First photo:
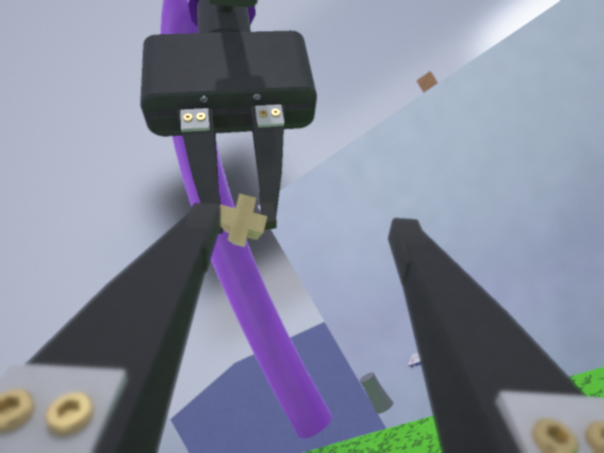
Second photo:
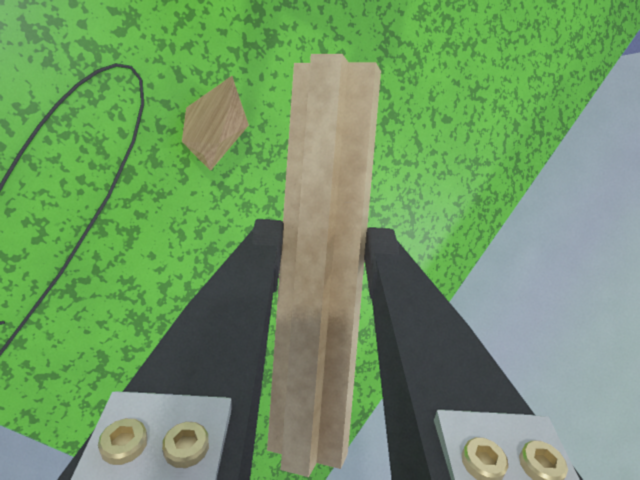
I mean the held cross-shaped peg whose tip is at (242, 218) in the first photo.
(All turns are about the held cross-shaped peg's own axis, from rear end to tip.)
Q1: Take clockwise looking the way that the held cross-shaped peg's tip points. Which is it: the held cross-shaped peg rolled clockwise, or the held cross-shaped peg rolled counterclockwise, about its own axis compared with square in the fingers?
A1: counterclockwise

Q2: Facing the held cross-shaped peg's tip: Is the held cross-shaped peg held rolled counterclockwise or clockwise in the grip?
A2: clockwise

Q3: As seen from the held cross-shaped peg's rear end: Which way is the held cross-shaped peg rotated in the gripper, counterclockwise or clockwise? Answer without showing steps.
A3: counterclockwise

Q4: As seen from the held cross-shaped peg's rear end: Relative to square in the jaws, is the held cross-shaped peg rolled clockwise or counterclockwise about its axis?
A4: counterclockwise
